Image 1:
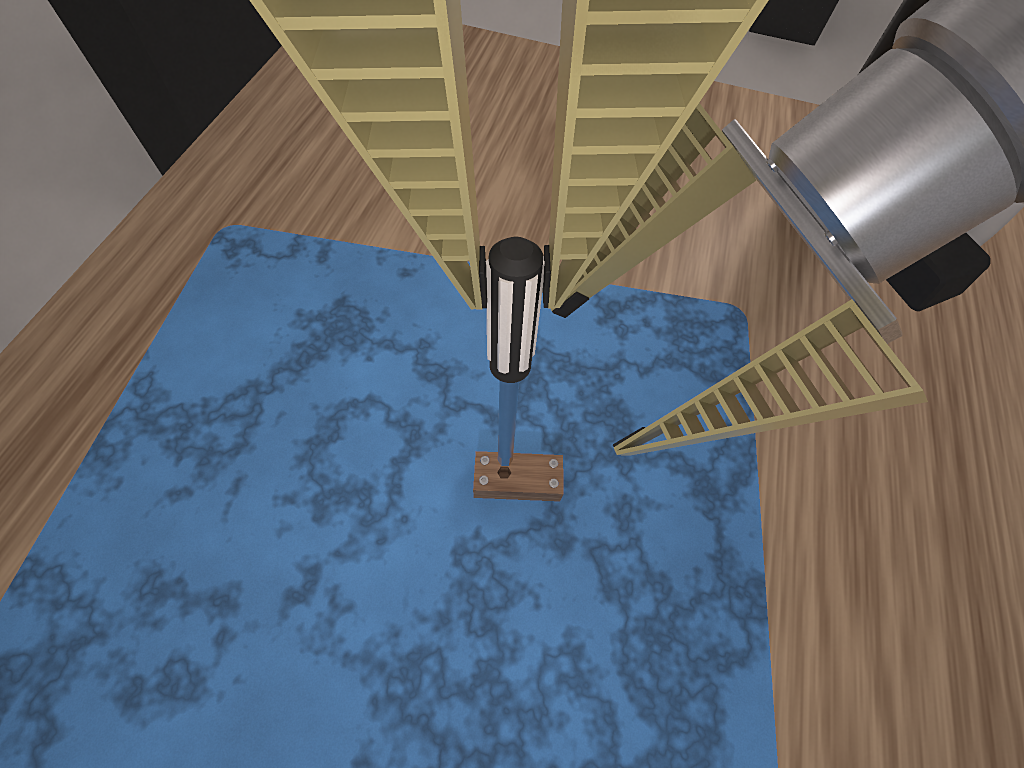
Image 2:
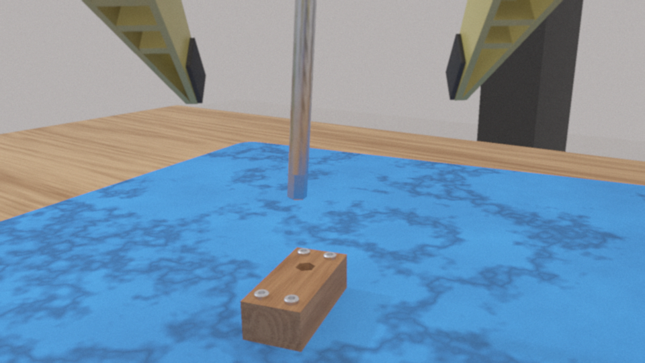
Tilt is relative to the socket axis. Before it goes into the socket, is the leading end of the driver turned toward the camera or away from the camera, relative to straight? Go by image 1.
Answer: toward
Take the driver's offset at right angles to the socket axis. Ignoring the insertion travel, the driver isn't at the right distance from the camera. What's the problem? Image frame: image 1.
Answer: It's too close to the camera.
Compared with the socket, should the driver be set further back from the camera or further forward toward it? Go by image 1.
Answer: Further back
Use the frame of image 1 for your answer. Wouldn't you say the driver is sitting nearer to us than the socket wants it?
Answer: Yes
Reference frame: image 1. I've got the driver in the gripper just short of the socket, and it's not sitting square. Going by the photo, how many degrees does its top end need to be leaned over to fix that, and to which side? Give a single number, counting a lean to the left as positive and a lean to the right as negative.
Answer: -2°
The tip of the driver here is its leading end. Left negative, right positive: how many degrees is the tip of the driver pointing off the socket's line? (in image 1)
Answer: 2°
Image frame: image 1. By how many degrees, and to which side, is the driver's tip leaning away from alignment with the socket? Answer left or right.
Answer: 2 degrees, right
